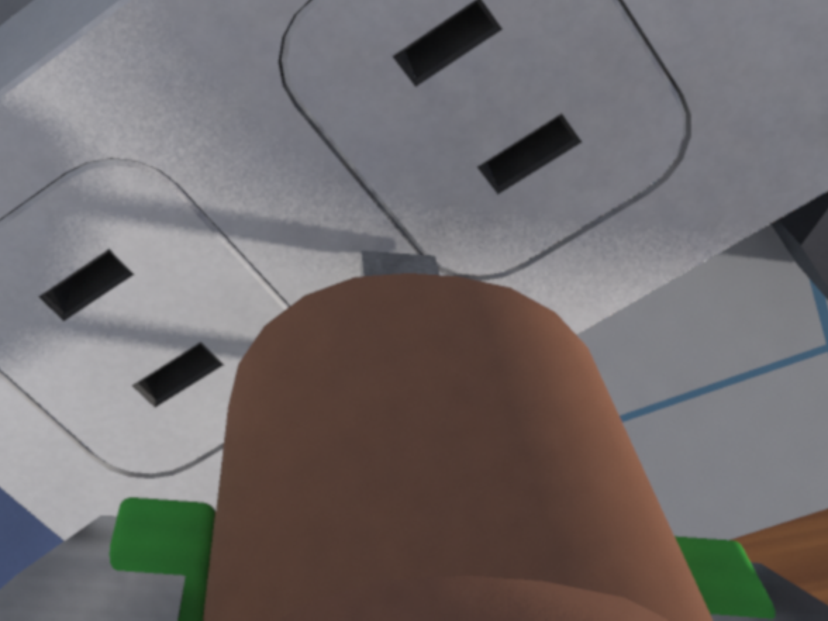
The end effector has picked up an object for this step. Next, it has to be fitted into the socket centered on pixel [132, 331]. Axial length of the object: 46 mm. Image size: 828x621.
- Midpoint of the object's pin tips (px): (389, 322)
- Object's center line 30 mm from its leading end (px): (429, 598)
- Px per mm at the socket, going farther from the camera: 9.0
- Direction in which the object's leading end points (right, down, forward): [0.04, -0.33, 0.94]
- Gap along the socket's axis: 1.8 mm
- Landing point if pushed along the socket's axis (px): (387, 309)
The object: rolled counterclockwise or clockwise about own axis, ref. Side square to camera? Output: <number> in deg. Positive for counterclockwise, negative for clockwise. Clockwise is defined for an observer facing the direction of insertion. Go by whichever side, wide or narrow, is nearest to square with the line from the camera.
-12.4
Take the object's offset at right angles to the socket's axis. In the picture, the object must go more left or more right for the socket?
More left
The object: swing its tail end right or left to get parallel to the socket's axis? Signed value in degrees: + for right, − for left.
+3.6
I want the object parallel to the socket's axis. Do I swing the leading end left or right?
Left
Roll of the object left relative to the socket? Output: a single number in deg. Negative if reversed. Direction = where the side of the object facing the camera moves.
-40.1
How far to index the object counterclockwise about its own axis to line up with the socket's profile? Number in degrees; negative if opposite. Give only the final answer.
+40.1
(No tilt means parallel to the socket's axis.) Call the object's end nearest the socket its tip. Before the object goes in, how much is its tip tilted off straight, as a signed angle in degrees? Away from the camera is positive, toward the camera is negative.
+5.5°
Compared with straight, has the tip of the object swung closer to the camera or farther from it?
farther
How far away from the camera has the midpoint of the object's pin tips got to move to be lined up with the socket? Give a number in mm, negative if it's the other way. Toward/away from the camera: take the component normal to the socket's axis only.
+1.3
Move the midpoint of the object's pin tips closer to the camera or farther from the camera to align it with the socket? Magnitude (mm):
Farther, 1.3 mm
